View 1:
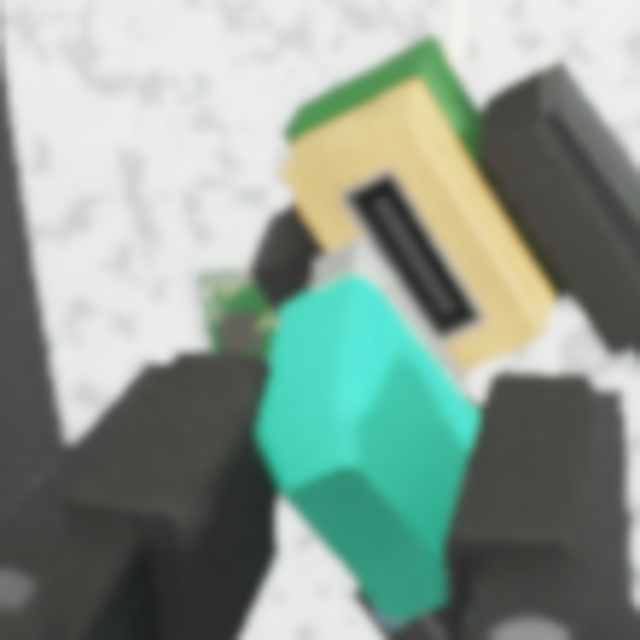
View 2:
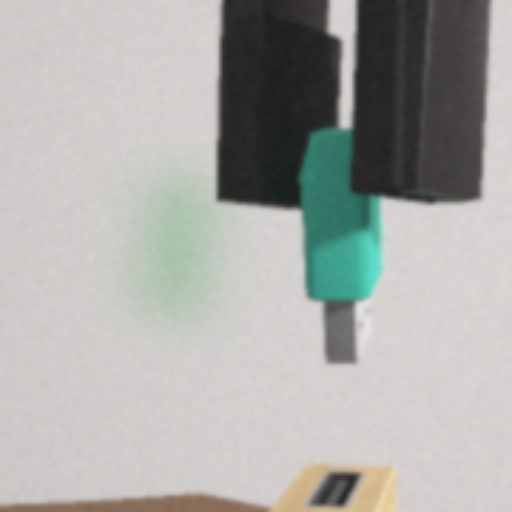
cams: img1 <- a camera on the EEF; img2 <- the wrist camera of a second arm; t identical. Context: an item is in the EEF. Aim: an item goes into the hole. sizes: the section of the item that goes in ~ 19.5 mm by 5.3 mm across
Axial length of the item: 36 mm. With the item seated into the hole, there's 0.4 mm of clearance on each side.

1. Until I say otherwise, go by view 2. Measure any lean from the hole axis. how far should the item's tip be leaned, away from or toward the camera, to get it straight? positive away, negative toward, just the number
-8°

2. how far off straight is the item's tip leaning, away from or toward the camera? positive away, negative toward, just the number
+8°

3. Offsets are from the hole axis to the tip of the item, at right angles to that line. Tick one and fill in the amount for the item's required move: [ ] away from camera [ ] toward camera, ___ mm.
Toward camera, 2 mm

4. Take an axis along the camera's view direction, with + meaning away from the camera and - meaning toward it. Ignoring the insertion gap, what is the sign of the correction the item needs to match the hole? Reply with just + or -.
-

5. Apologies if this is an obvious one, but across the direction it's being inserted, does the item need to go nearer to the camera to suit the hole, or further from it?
nearer

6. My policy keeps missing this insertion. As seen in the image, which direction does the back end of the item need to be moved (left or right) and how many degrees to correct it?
Right, 2 degrees

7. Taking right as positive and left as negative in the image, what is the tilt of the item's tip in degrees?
2°

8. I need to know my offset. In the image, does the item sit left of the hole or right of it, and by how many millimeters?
Right of it, 3 mm

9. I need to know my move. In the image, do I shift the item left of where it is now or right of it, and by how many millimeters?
Left of it, 3 mm

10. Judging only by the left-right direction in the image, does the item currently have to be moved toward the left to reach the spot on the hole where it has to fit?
Yes
